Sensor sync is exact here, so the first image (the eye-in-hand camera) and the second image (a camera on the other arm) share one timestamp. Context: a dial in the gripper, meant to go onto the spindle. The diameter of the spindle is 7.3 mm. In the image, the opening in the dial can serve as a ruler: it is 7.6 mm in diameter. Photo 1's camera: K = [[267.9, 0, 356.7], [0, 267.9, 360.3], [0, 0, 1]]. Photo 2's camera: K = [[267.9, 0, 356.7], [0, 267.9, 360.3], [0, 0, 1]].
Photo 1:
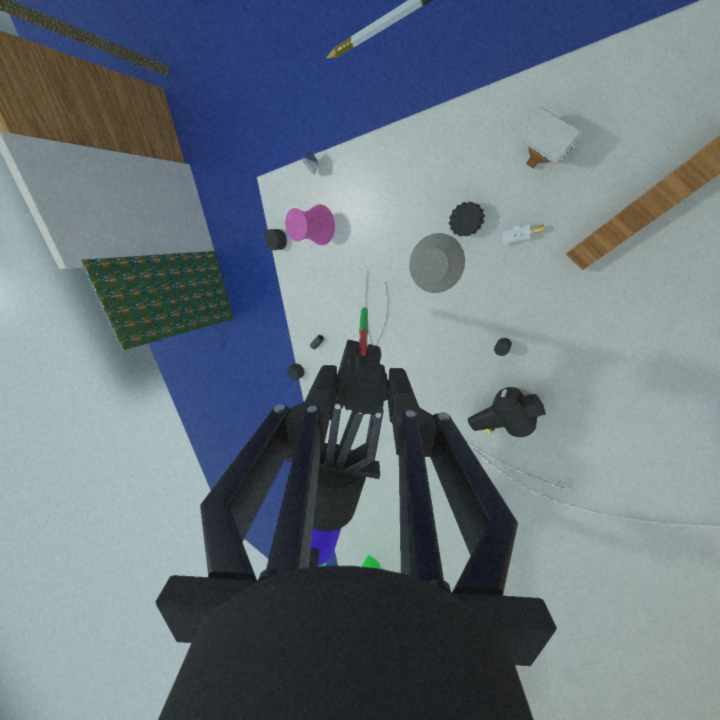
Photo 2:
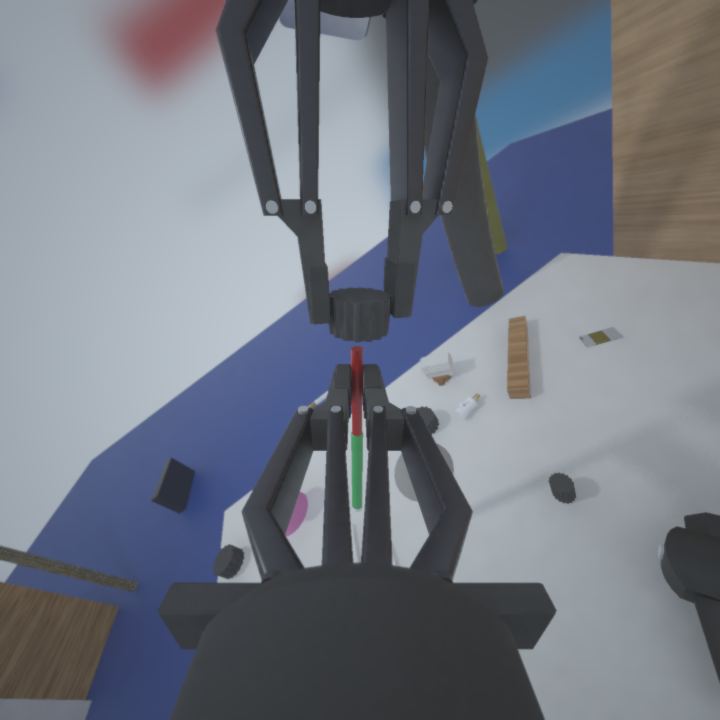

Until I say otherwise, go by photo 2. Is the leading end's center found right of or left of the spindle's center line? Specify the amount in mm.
Right, 0.8 mm
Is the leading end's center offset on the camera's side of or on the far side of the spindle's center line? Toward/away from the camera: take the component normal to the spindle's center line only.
Camera's side
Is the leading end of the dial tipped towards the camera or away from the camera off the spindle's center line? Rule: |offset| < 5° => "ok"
ok
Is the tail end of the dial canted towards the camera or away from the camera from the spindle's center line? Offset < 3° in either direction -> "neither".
neither
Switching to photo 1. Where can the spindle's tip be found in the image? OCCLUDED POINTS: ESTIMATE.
(362, 363)
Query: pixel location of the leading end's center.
(362, 376)
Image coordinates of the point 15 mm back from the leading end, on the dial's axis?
(362, 388)
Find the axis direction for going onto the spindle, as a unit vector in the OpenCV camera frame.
[0.03, -0.42, 0.91]
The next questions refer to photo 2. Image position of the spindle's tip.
(357, 348)
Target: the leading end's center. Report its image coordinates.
(358, 330)
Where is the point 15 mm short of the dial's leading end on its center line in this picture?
(359, 303)
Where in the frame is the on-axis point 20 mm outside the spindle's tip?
(357, 316)
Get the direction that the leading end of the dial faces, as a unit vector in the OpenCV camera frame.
[-0.03, 0.88, 0.47]
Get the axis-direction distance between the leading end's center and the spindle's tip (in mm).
13.0 mm
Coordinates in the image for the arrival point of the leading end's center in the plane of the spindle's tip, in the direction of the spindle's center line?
(358, 351)
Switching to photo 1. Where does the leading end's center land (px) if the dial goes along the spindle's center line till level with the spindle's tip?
(362, 367)
